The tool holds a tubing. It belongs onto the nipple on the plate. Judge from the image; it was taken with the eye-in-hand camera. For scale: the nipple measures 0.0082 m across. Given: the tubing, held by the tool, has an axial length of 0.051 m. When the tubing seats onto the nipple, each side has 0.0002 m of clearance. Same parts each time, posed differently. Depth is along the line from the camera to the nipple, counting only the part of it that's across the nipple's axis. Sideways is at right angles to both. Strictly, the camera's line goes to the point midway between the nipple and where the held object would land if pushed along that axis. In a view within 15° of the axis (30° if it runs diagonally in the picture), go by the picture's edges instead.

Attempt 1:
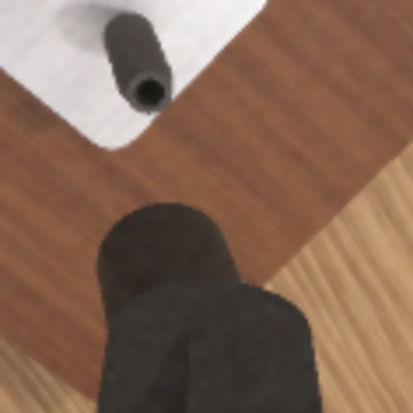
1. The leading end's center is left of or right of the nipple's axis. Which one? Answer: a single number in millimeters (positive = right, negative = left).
-5

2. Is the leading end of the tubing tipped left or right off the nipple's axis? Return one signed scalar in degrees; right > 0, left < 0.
0

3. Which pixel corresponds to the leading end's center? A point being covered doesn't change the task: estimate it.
(162, 261)

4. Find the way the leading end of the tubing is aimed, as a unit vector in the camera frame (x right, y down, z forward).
[-0.18, -0.38, 0.91]

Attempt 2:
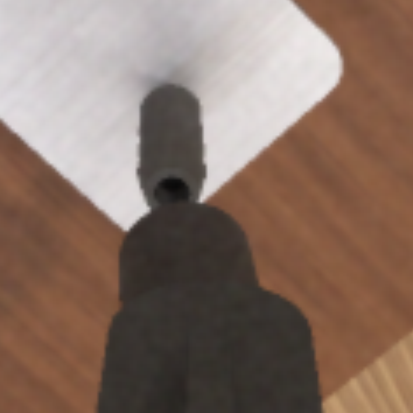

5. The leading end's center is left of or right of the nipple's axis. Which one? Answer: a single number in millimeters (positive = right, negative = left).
1

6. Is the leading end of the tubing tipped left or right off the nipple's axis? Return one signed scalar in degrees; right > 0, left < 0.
-3

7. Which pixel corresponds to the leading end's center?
(184, 259)

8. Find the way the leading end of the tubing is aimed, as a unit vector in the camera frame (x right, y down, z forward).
[-0.09, -0.38, 0.92]

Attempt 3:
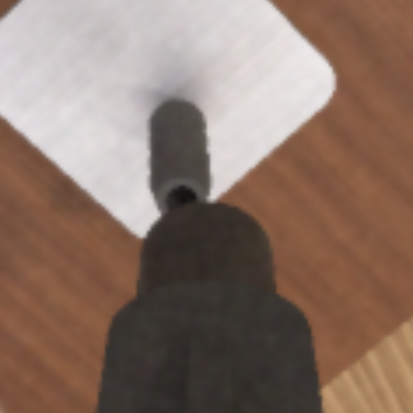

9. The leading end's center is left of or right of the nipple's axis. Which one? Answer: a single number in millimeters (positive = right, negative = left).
2

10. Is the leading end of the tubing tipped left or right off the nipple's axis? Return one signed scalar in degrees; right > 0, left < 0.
3

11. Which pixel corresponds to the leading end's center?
(206, 259)

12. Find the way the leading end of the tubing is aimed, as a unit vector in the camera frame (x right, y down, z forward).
[0.00, -0.39, 0.92]

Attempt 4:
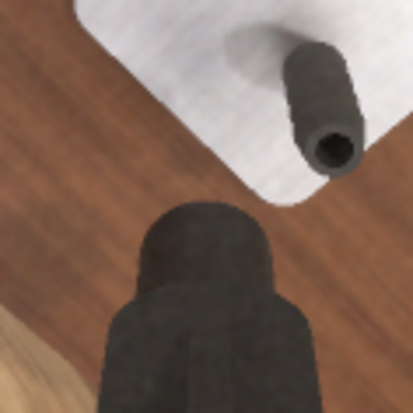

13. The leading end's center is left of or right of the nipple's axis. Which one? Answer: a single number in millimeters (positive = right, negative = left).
-15

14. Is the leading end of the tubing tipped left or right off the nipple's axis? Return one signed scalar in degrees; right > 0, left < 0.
0

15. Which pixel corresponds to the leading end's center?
(205, 258)

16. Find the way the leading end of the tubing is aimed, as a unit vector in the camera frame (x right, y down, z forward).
[0.00, -0.39, 0.92]

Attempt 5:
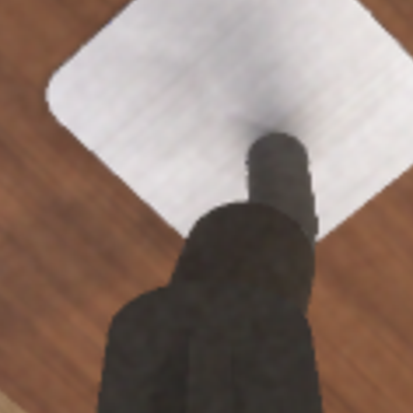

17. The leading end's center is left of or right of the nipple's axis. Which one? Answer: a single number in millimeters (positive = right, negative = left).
-4

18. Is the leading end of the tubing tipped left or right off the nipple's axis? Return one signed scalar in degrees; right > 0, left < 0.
9

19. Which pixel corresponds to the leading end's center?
(249, 260)

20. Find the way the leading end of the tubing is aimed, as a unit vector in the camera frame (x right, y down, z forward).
[0.17, -0.38, 0.91]

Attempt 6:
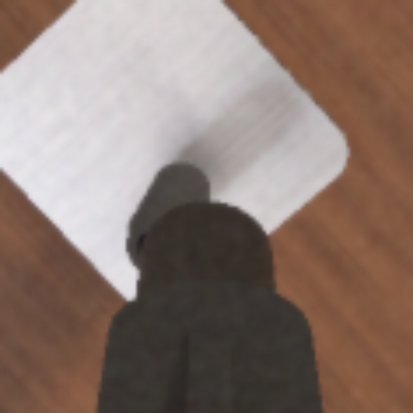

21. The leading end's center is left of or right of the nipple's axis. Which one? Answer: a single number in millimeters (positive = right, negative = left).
6

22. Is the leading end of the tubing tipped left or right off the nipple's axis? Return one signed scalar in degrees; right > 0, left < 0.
-9

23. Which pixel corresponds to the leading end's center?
(206, 259)

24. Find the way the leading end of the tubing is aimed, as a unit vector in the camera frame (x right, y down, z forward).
[0.00, -0.39, 0.92]

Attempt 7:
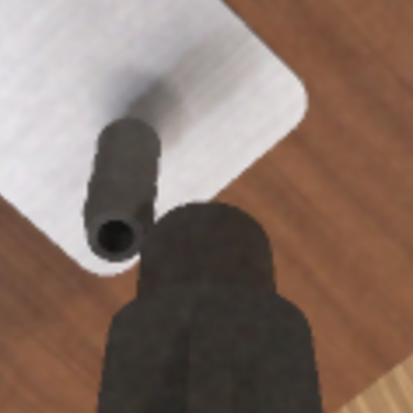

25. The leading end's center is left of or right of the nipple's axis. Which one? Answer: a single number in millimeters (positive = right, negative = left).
10

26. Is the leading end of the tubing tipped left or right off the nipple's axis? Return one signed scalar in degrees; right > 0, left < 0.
0

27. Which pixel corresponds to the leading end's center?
(206, 259)

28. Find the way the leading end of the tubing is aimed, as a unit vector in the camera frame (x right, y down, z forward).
[0.00, -0.39, 0.92]
